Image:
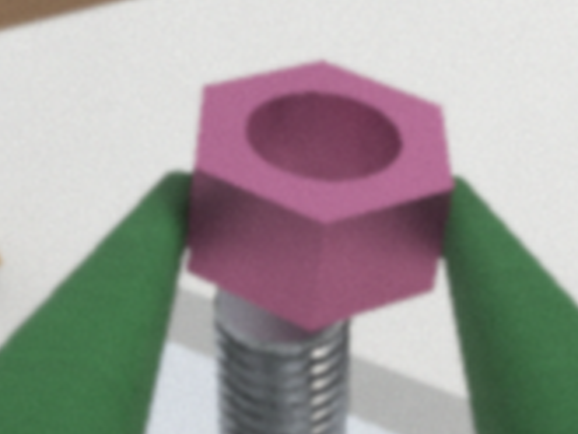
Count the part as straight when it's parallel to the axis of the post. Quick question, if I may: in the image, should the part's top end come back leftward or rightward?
It should come back 5° leftward.
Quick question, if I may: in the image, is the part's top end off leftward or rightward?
It is off 5° rightward.
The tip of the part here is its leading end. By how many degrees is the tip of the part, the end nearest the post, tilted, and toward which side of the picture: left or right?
5° to the left
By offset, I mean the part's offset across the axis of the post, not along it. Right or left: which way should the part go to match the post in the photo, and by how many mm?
Left, 4 mm
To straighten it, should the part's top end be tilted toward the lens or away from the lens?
Toward the lens, 4 degrees.
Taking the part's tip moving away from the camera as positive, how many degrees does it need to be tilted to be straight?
4°
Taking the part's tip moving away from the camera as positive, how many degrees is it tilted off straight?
-4°
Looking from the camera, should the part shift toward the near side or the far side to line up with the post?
Far side
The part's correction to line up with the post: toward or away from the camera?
Away
